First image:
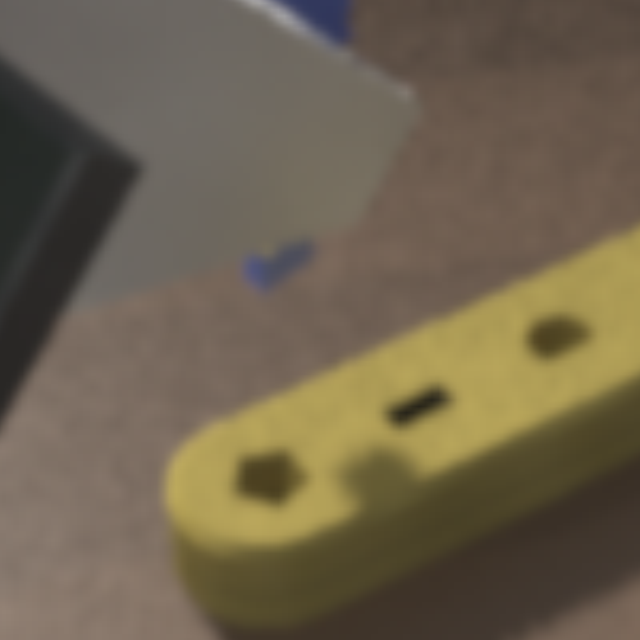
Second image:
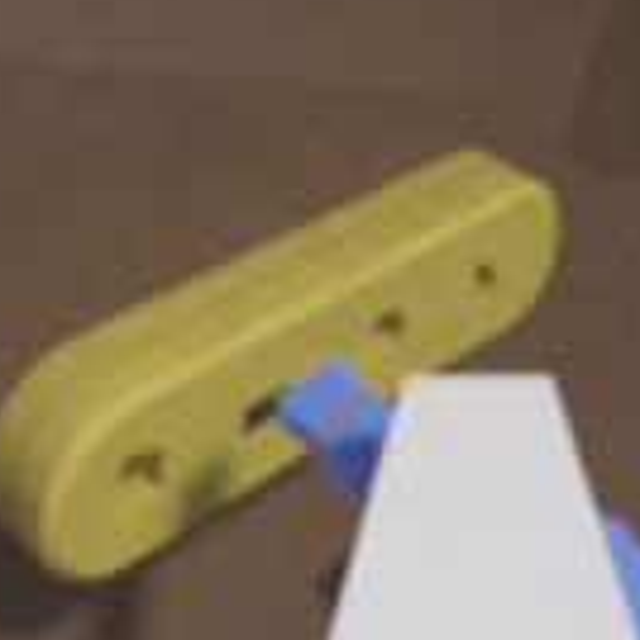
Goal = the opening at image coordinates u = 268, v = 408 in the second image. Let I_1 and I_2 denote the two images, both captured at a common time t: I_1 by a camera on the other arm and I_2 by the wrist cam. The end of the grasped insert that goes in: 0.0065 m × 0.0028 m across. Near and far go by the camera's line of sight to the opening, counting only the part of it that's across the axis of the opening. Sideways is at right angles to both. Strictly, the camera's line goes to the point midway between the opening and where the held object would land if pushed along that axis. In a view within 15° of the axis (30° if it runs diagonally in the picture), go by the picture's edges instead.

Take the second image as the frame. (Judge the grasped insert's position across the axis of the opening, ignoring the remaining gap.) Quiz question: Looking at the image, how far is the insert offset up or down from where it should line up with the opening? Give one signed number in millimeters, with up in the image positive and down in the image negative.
+3.1 mm

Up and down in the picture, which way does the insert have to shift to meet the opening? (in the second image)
Down

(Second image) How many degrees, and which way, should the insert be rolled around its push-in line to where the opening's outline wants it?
12° clockwise.

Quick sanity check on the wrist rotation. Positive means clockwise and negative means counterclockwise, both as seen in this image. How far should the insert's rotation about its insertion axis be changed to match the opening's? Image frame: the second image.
12°

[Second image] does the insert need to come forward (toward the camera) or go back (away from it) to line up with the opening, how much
back, 13.8 mm
